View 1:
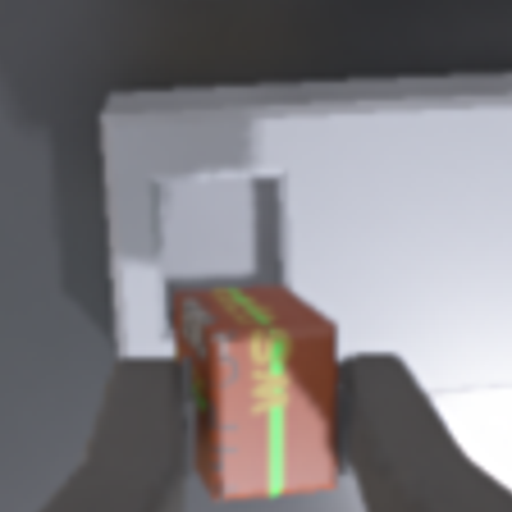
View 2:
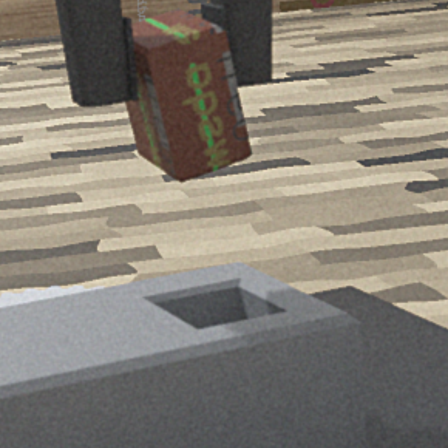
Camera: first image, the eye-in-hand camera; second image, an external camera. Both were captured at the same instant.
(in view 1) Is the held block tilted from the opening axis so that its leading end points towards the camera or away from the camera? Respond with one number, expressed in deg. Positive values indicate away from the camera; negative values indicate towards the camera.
4

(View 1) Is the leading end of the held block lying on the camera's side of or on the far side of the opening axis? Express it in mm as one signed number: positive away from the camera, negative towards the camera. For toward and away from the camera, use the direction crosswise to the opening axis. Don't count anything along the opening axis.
7.3

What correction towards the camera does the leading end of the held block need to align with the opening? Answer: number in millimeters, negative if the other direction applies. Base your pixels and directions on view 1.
7.3

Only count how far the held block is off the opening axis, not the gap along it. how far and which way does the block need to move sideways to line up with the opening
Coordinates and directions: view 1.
0.9 mm right

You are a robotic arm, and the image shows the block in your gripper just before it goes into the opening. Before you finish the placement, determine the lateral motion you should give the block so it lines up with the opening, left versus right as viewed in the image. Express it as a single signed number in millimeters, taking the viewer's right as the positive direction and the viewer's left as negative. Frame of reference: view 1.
+0.9 mm

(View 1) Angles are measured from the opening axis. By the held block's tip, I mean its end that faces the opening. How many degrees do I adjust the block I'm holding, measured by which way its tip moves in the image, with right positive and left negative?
11°

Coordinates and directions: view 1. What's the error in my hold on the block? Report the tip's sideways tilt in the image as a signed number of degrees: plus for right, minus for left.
-11°

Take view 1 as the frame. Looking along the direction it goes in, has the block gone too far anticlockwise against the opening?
No

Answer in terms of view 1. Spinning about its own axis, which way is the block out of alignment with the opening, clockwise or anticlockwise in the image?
It's out clockwise.
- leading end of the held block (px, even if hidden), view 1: [228, 360]
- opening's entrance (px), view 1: [222, 256]
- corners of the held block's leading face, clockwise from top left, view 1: [179, 296], [275, 290], [275, 420], [181, 428]
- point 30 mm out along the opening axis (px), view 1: [230, 317]
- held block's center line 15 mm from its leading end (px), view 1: [256, 391]
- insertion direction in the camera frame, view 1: [0.02, -0.23, 0.97]
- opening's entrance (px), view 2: [220, 302]
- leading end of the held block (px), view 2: [195, 159]
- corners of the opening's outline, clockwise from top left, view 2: [150, 297], [238, 280], [293, 307], [201, 326]
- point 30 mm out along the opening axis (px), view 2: [208, 142]
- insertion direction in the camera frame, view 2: [0.08, 0.94, 0.33]
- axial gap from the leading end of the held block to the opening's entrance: 25.7 mm
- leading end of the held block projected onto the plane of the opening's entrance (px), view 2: [205, 293]
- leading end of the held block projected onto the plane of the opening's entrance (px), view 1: [221, 302]

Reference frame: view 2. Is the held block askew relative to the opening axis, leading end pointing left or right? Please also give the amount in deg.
8° right

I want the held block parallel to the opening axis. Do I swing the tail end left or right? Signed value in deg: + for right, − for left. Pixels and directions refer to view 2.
8
